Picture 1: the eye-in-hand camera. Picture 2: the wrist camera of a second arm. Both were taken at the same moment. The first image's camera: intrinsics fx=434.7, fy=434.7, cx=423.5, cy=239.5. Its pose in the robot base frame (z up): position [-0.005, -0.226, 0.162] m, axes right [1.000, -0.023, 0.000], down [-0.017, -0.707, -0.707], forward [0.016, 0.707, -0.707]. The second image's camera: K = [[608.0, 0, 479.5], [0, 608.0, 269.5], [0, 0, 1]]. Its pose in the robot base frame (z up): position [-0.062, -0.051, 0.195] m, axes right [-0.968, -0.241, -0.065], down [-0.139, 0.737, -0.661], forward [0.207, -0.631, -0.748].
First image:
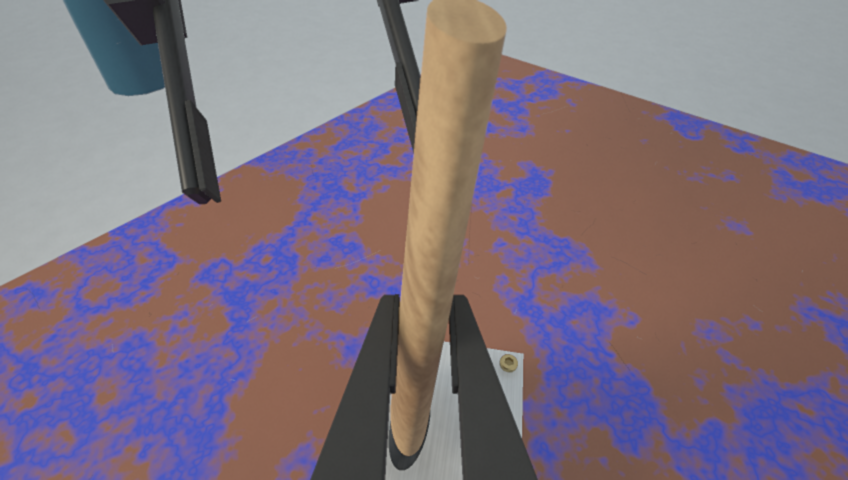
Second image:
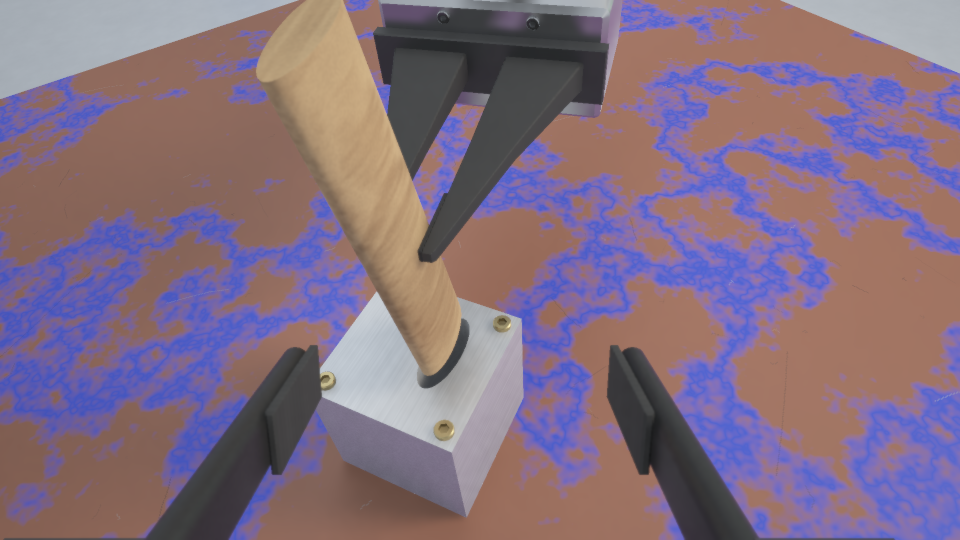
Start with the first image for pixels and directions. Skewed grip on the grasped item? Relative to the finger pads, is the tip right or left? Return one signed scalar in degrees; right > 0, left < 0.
-6
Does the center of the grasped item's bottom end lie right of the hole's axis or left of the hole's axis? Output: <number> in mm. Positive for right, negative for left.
0
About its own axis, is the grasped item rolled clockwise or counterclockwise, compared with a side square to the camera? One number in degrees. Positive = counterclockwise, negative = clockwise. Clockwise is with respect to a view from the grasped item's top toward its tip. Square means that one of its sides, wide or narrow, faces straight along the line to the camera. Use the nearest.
6
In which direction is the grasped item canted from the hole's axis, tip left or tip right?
left
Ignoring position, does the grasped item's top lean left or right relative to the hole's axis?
right
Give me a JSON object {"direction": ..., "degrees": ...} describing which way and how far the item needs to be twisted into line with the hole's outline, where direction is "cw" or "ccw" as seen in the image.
{"direction": "cw", "degrees": 10}
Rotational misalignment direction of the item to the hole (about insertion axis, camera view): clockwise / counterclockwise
counterclockwise
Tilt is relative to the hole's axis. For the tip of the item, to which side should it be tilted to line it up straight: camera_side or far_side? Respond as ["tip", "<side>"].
["tip", "far_side"]
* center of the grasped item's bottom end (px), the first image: (409, 407)
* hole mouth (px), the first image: (410, 420)
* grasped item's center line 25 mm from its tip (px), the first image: (415, 361)
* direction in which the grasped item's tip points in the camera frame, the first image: [-0.10, 0.77, 0.63]
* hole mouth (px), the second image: (443, 351)
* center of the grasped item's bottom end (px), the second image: (440, 335)
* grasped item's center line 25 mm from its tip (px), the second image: (422, 295)
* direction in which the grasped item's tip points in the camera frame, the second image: [0.18, 0.59, 0.78]
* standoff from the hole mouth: 10 mm
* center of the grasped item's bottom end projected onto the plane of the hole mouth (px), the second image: (443, 352)
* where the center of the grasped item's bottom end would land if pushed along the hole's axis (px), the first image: (410, 420)
